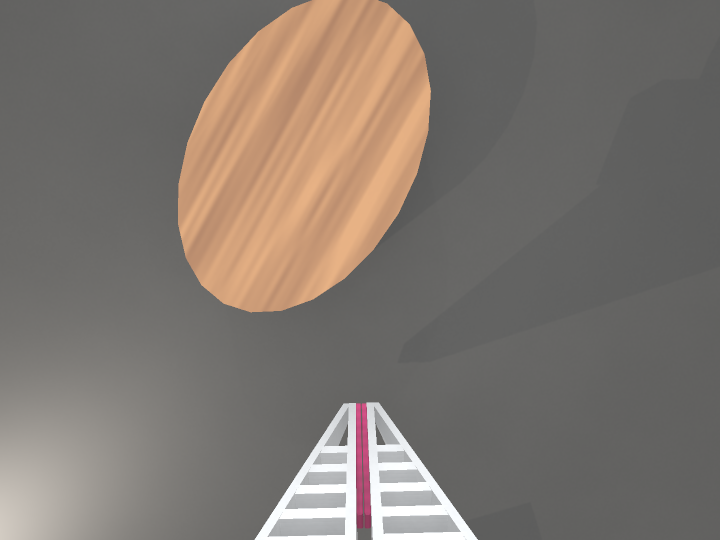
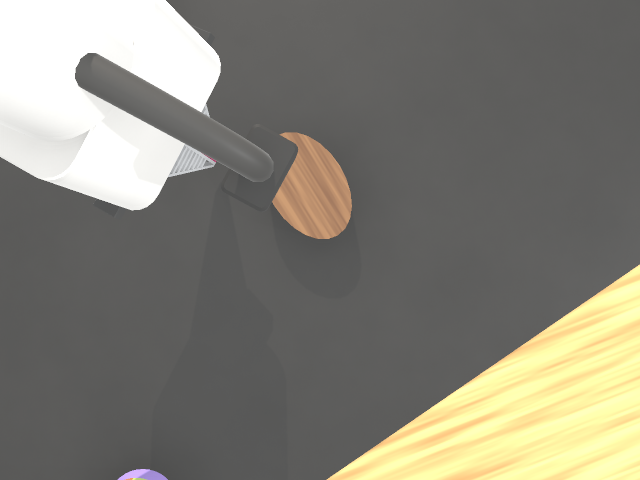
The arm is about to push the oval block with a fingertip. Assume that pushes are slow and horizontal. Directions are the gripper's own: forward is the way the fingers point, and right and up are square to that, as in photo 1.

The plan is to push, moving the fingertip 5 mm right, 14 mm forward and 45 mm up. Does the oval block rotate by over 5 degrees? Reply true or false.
true

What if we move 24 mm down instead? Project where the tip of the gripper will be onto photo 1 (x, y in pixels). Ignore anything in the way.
(362, 476)
